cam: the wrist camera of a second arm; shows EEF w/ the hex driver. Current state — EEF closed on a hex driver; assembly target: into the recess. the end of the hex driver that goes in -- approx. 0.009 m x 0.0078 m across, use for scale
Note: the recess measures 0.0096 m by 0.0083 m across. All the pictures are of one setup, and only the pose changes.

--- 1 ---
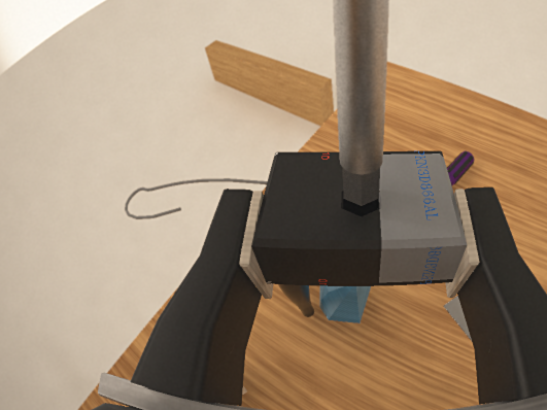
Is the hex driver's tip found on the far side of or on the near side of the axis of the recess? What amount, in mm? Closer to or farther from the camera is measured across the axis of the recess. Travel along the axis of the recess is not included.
0.0 mm
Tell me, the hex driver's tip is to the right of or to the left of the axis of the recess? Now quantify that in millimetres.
0.0 mm

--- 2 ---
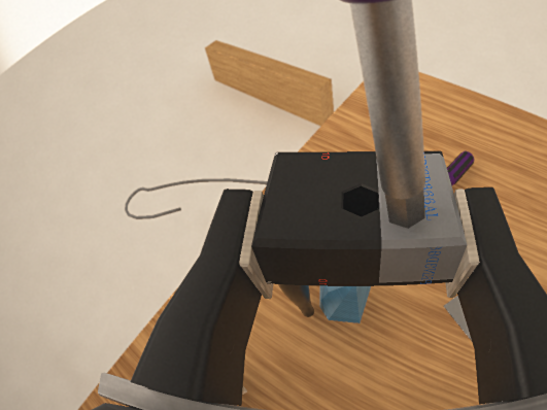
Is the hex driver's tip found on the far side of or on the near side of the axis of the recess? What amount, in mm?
near side, 4.1 mm
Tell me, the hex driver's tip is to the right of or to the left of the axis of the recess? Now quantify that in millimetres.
right, 10.4 mm
